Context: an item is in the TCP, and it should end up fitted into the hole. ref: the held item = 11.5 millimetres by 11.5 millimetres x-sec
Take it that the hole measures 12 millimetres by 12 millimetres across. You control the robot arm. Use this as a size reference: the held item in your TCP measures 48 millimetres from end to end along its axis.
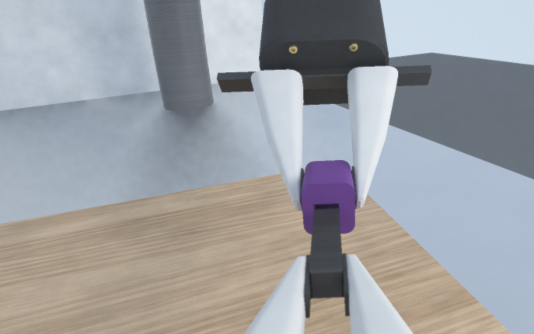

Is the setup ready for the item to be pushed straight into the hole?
Yes. It's lined up and straight, so push it straight in.
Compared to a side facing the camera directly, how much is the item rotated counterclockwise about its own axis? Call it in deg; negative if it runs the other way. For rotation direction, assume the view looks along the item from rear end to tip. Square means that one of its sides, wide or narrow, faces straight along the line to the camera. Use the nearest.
2.5
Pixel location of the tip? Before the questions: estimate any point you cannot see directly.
(326, 219)
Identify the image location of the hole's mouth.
(326, 215)
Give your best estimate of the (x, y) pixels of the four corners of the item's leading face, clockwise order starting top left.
(315, 209), (337, 209), (338, 228), (316, 229)
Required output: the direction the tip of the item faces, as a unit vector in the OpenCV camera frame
[-0.03, -0.33, 0.94]
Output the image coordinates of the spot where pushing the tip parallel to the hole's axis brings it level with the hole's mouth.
(326, 215)
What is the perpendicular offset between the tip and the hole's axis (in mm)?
0.0 mm
